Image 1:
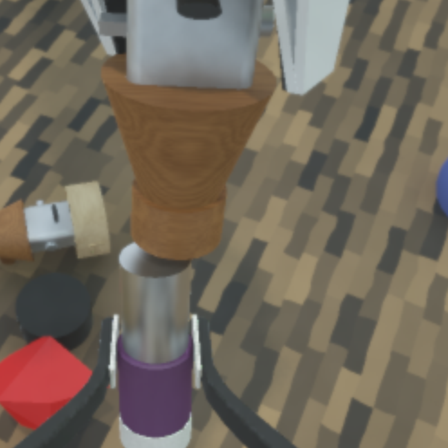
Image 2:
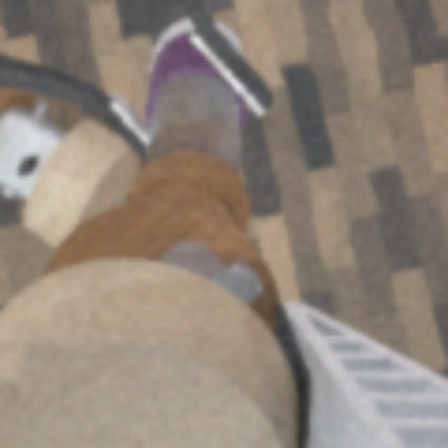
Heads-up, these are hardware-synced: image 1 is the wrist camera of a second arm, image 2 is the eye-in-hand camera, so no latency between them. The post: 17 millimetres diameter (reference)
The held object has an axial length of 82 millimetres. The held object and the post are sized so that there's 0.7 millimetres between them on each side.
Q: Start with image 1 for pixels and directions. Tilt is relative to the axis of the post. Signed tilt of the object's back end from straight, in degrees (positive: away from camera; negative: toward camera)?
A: -4°
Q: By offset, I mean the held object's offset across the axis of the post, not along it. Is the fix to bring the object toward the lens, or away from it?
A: Toward the lens, 4.8 mm.
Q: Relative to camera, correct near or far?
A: Near
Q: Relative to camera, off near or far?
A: Far
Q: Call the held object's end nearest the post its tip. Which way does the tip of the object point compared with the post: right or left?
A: Left
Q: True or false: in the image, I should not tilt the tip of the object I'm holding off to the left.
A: True
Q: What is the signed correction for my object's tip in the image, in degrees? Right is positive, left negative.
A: 3°
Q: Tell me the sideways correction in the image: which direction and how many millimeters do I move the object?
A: Left, 4.8 mm
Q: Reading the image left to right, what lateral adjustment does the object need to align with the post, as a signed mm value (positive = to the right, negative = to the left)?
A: -4.8 mm
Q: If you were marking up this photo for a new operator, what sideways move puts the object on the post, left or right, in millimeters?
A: Left, 4.8 mm
